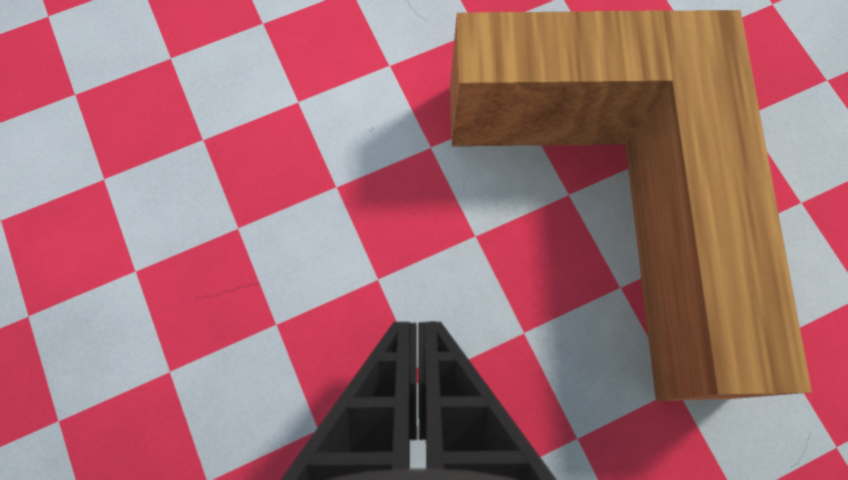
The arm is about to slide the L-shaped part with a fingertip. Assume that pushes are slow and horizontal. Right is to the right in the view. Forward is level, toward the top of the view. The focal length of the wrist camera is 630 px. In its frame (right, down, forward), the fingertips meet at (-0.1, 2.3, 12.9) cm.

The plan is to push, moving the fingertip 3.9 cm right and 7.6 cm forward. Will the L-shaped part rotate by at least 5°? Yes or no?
Yes
